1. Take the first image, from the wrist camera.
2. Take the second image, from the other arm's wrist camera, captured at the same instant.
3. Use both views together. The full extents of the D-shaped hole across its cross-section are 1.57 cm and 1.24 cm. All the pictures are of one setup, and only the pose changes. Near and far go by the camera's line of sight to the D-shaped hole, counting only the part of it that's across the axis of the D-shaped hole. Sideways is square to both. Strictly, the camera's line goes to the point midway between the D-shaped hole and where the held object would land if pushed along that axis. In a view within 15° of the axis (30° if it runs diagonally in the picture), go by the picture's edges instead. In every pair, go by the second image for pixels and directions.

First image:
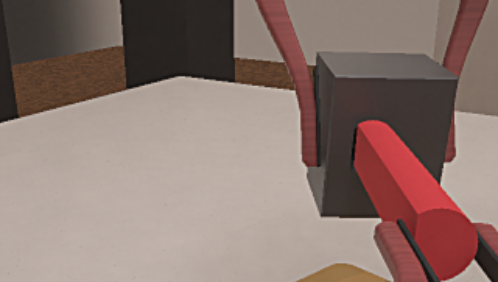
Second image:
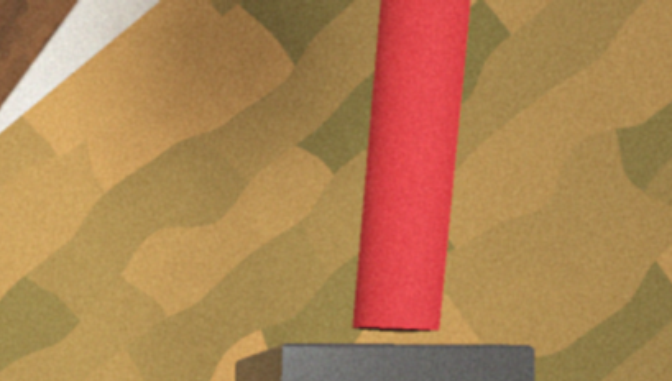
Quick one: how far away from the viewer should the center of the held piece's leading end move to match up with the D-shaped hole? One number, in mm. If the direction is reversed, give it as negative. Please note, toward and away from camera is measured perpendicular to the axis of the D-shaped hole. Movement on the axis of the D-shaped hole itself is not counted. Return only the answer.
2.4
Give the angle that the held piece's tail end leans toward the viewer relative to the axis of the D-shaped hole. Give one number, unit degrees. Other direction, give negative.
2.5
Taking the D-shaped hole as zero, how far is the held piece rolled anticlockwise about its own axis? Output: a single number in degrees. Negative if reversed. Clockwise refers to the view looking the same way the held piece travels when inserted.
0.0
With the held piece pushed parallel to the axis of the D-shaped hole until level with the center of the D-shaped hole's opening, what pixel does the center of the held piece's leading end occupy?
(398, 352)
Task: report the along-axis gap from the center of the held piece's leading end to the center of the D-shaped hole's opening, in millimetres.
4.0

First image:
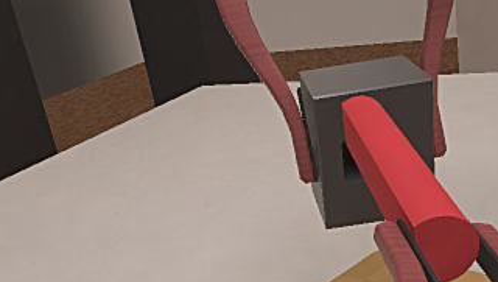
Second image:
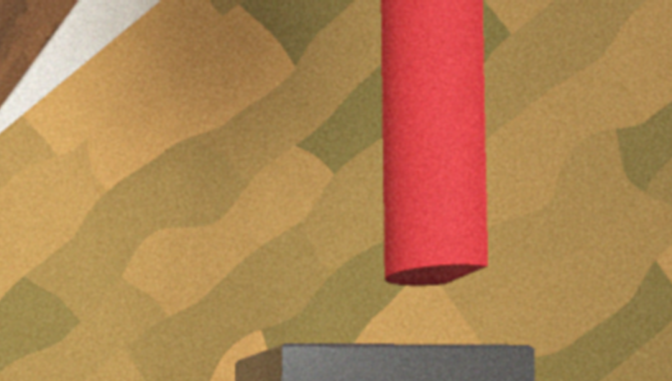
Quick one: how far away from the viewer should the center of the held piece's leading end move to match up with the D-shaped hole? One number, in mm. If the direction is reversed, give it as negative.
15.0
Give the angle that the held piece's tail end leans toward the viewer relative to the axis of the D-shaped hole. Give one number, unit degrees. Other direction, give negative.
-2.5
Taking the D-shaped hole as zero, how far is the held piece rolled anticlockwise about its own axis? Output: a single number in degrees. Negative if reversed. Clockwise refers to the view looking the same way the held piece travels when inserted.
2.6
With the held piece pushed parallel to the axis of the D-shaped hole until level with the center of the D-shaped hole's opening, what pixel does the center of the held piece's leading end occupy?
(436, 346)
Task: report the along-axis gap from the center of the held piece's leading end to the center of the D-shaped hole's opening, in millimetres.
11.1

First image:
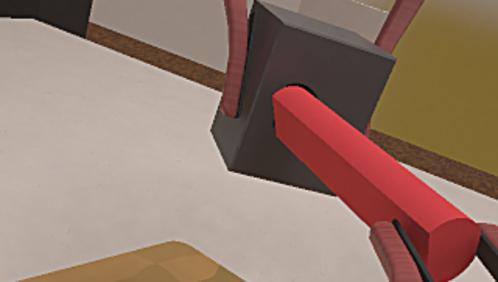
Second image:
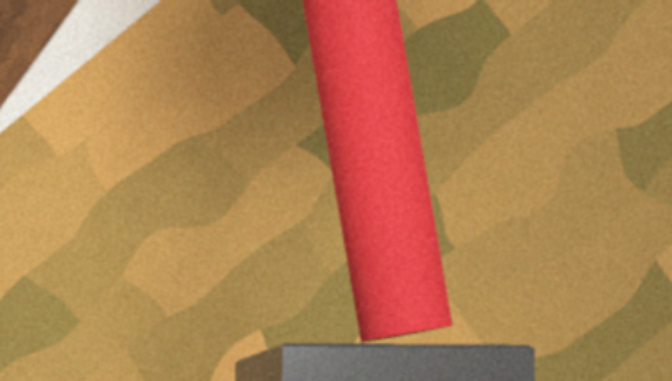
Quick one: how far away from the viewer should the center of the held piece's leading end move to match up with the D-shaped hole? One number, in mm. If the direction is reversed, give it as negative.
-1.0
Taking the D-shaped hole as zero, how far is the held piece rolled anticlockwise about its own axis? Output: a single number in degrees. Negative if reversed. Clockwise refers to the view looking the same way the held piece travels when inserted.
28.1
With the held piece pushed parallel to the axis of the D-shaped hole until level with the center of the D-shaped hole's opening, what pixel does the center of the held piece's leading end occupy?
(405, 353)
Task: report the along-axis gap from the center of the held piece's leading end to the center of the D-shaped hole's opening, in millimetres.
3.5

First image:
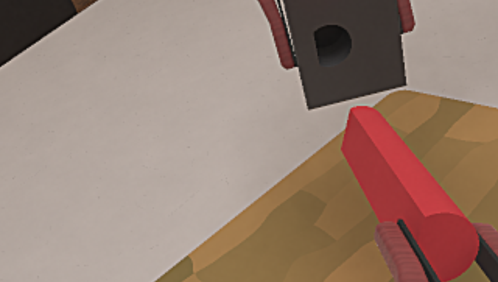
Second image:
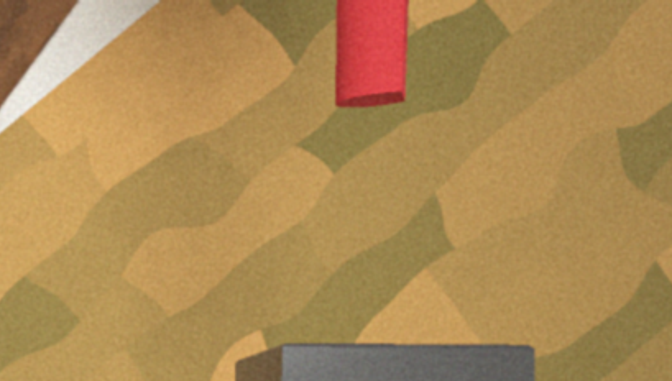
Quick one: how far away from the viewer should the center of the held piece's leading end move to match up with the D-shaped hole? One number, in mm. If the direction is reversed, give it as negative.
-4.4
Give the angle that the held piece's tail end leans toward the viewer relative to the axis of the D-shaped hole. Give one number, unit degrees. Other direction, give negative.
14.0
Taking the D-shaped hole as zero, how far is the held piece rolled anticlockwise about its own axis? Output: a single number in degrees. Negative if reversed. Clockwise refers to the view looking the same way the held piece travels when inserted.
-23.8
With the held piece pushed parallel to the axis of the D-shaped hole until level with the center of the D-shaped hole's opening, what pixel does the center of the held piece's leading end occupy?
(376, 355)
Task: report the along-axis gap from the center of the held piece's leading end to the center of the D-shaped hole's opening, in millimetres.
48.3

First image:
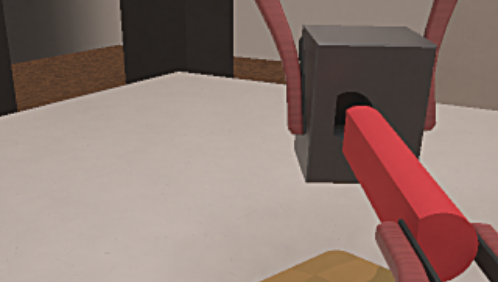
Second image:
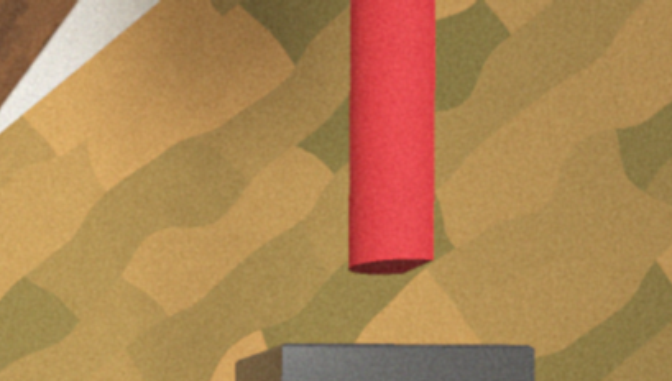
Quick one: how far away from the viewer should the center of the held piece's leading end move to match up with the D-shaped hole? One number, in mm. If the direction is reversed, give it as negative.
0.0
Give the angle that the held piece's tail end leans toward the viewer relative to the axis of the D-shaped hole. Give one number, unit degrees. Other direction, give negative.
0.0
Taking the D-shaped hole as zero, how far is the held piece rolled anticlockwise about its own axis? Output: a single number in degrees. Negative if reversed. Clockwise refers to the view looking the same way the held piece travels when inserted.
0.0
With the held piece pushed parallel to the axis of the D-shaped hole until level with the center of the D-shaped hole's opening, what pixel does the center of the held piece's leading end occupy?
(392, 353)
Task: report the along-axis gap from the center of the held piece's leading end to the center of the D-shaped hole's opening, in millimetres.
15.7
